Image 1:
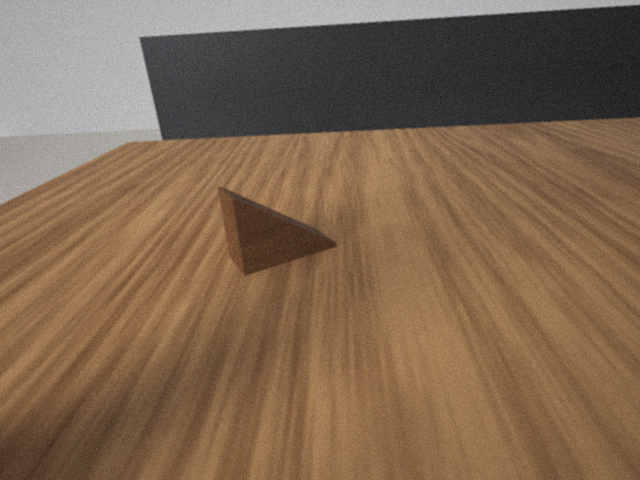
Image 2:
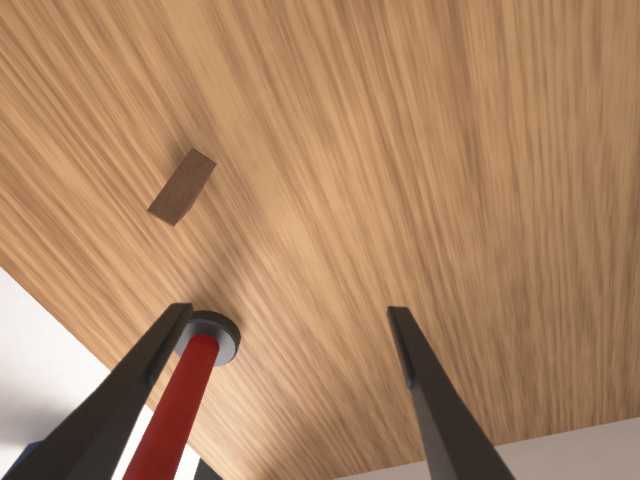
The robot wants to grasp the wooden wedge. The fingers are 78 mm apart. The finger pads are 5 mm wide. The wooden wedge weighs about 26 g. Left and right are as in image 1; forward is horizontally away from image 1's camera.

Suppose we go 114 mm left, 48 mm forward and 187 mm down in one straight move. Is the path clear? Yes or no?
Yes
